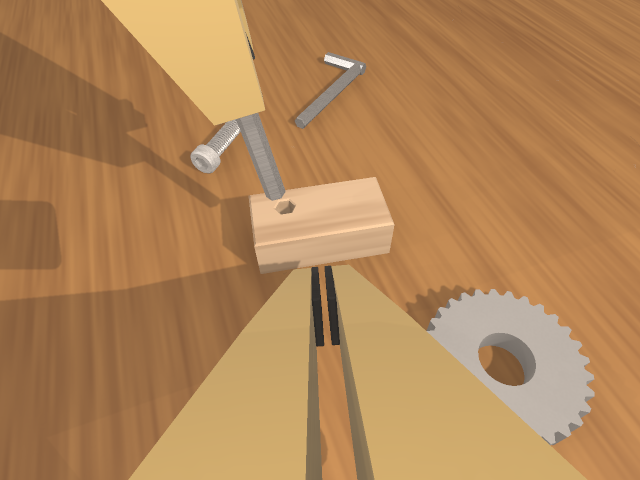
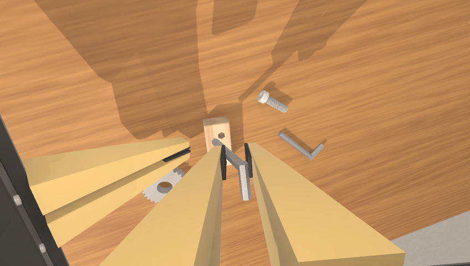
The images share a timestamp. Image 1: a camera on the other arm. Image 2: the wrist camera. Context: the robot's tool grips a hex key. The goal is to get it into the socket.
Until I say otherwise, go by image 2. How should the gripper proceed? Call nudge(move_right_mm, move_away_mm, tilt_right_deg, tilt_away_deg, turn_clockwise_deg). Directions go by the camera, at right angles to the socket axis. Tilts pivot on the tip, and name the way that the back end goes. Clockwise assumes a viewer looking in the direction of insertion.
nudge(7.7, 4.0, -13, 8, 0)

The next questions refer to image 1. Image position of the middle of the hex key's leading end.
(276, 195)

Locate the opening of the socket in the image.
(285, 206)

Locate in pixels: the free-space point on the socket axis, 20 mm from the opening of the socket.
(280, 165)

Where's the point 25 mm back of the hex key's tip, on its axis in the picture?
(251, 127)

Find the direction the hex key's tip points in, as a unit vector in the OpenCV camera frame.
[0.23, 0.72, 0.66]

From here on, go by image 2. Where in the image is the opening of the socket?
(221, 135)

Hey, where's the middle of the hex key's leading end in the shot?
(214, 141)

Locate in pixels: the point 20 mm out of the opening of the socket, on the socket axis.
(224, 145)

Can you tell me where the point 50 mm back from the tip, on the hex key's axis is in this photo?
(236, 161)

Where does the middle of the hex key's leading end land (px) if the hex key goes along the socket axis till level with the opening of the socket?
(213, 134)

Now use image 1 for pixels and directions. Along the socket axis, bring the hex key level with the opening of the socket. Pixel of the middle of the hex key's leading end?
(280, 224)
